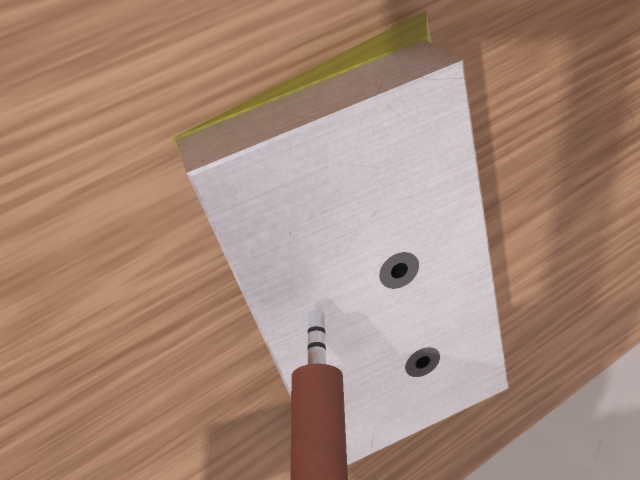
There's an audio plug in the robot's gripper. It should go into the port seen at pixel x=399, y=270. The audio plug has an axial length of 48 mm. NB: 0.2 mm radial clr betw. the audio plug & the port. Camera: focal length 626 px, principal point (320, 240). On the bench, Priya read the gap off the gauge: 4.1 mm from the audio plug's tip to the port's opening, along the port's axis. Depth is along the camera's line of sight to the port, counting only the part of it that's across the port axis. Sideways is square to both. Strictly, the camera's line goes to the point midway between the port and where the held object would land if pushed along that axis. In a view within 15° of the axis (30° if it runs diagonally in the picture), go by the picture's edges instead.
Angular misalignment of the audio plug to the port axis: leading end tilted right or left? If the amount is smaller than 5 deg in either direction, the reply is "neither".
Right

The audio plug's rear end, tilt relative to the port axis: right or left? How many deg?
Left, 23 deg

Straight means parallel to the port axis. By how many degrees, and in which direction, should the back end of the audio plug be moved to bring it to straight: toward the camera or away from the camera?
9°, toward the camera

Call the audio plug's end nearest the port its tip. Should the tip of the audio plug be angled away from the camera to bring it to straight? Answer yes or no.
yes

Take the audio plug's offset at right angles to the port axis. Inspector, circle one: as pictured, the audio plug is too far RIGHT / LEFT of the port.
Left

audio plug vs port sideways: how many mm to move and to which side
19 mm, right
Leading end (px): (315, 313)
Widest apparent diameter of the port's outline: 19 px
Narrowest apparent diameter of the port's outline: 14 px
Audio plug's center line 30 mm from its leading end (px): (318, 461)
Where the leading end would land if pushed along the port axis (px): (309, 301)
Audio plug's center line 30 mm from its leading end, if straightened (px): (372, 423)
